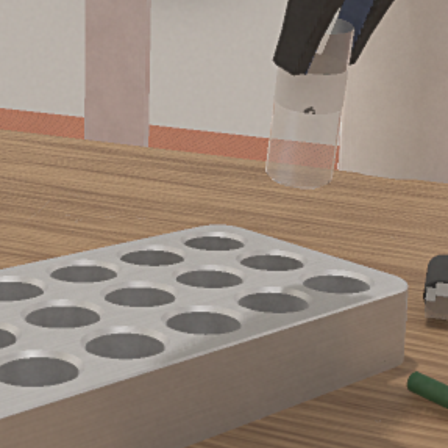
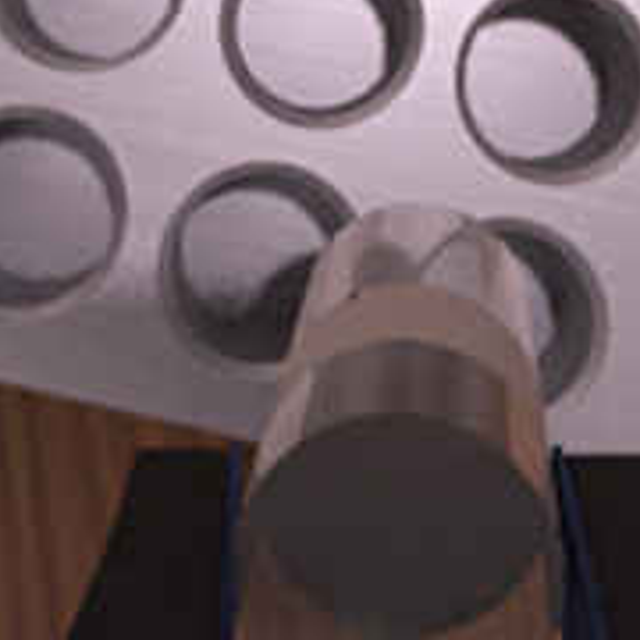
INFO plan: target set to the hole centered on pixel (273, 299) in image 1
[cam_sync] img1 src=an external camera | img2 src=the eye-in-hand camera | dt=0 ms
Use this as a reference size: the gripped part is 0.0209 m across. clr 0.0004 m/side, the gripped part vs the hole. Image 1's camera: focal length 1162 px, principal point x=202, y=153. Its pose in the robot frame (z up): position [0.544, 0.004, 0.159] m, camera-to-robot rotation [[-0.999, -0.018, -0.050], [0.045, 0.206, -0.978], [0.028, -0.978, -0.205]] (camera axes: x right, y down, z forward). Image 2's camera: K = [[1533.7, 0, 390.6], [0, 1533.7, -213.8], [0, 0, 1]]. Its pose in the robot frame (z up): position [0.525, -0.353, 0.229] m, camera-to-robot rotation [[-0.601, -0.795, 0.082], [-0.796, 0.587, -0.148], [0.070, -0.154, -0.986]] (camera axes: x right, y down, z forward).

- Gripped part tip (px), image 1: x=298, y=176
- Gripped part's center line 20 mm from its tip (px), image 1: x=306, y=116
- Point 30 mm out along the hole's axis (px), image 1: x=277, y=204
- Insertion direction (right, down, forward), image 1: [-0.03, 0.98, 0.20]
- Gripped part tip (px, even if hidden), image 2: x=417, y=309
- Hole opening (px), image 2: x=263, y=269
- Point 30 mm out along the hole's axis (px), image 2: x=259, y=317
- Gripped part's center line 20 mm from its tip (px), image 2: x=411, y=393
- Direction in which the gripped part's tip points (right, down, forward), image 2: [0.04, 0.00, 1.00]
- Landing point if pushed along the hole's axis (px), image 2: x=391, y=253
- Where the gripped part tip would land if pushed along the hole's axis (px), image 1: x=293, y=286

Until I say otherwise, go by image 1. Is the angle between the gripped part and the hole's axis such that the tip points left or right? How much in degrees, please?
5 deg left

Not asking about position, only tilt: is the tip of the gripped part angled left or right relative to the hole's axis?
Left

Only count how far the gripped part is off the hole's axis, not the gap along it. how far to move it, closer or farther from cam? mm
closer, 13.8 mm

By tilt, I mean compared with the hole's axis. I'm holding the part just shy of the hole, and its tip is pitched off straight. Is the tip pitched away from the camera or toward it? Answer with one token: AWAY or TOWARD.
AWAY

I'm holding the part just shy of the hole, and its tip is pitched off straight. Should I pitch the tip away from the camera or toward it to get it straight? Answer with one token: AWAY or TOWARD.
TOWARD

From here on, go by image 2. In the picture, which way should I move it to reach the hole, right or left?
left

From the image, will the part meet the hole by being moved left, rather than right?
Yes

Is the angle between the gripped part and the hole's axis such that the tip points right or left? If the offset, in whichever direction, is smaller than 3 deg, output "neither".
Right

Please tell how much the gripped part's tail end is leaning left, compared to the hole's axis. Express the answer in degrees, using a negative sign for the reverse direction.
+6

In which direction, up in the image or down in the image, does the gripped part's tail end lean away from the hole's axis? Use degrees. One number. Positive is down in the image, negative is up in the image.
+9

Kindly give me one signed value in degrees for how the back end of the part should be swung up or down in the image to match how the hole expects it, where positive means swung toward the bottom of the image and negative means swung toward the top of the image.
-9°
